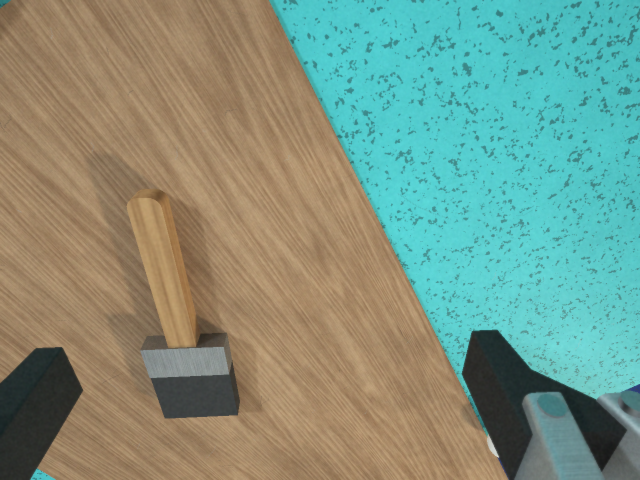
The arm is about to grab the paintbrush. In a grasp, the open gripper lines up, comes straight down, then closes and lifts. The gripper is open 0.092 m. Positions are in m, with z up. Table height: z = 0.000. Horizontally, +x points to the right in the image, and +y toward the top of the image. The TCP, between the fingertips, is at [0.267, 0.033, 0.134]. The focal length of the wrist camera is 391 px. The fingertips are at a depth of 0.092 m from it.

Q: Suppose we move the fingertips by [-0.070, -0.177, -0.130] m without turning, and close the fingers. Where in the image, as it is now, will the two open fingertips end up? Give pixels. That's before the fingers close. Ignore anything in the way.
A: [142, 400] and [266, 395]

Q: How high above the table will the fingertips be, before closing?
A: 0.004 m

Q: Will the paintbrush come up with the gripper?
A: Yes
